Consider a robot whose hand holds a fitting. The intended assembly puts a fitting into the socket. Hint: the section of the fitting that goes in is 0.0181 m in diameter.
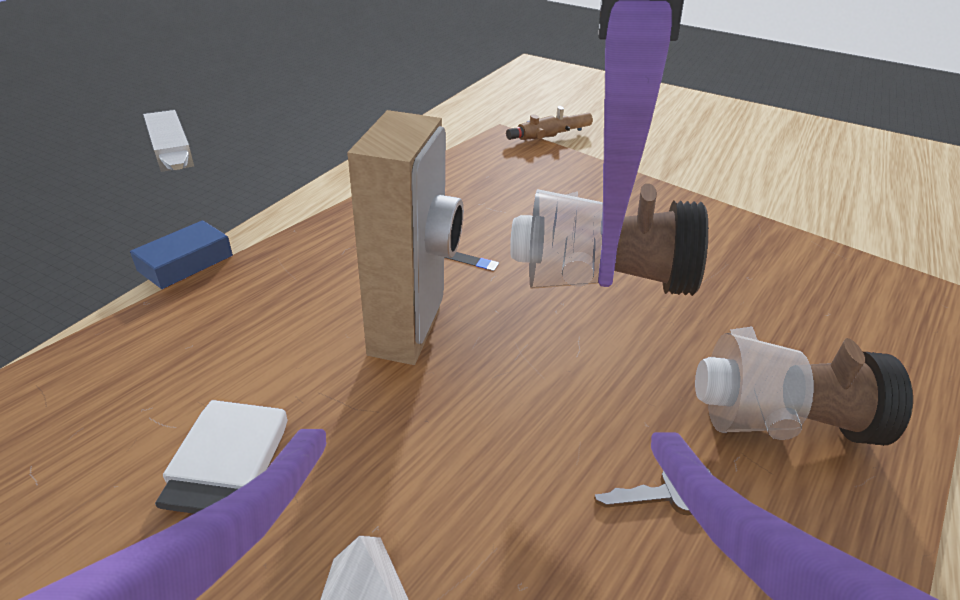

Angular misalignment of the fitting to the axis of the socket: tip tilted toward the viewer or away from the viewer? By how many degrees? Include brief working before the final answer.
If it were straight, the fitting would be seen about 83° from end-on
It's seen about 83° from end-on
Its tail end leans 83 - 83 = 0°
=> 0°
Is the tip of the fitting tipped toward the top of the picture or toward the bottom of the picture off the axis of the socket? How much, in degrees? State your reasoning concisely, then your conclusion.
Tip at (513, 238)
50 mm back along its center line: (645, 246)
If it were straight, that would be at (643, 260)
The difference has a component of 14.2 px toward the top of the picture
At about 2.68 px/mm, that's 14.2 / 2.68 = 5.3 mm
Its tail end leans asin(5.3 / 50) = 6° that way, so its tip points toward the bottom of the picture
=> Down, 6°
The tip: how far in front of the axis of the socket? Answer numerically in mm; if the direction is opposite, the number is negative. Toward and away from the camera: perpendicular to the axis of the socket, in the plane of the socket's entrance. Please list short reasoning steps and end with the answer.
Tip at (513, 238), socket at (456, 228)
Gap along the axis ≈ 22.6 mm
Pushed straight in, it lands at (456, 228)
Its miss has a component of 0.1 px away from the viewer
Scale that way ≈ 0.52 px/mm
Offset = 0.1 / 0.52 = 0.2 mm
=> -0.2
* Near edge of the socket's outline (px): (451, 227)
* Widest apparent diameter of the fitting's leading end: 40 px
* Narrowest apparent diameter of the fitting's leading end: 5 px
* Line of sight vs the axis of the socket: 78°
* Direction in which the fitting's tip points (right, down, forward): [-0.98, -0.07, 0.16]
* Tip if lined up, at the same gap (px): (513, 237)
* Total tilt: 6°
